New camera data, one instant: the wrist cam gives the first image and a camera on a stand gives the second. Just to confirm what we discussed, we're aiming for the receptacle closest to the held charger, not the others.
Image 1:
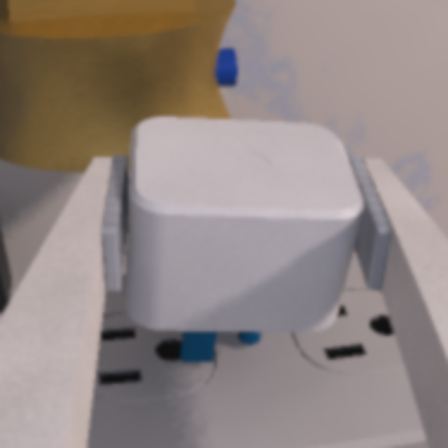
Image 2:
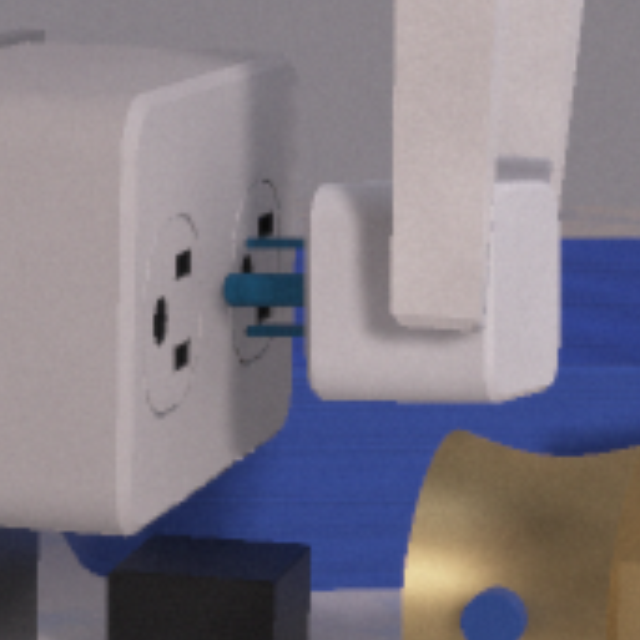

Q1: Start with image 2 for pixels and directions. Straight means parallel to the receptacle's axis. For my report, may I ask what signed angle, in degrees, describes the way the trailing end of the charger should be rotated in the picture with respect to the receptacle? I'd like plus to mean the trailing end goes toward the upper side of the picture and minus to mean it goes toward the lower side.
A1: -3°
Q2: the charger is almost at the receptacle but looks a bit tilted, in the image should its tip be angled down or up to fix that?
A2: its tip should be angled up.
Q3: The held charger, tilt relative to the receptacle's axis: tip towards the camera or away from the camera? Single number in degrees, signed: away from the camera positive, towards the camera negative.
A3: 4
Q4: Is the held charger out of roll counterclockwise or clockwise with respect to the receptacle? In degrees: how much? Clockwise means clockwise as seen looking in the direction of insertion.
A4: clockwise, 5°
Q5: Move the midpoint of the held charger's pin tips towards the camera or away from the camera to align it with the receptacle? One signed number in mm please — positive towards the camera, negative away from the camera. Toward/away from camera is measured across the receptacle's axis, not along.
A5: -15.6
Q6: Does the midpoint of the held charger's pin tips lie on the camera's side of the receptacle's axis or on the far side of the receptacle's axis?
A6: camera's side
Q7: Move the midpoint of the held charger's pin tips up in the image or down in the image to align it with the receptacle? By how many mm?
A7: up, 2.5 mm
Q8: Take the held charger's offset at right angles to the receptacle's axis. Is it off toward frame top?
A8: No
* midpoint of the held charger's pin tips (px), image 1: [220, 338]
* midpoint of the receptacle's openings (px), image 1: [142, 352]
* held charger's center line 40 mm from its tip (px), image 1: [242, 171]
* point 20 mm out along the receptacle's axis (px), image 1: [138, 274]
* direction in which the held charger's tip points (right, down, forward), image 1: [-0.07, 0.83, 0.56]
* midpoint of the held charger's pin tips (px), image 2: [240, 288]
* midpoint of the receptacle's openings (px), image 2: [256, 272]
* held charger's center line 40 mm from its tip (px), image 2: [510, 289]
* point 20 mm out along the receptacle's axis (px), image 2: [388, 279]
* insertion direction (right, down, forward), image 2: [-0.95, -0.06, 0.29]
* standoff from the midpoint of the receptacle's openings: 1.7 mm
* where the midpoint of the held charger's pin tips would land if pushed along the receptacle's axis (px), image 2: [228, 287]
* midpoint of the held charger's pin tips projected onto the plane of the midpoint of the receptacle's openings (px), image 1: [219, 344]
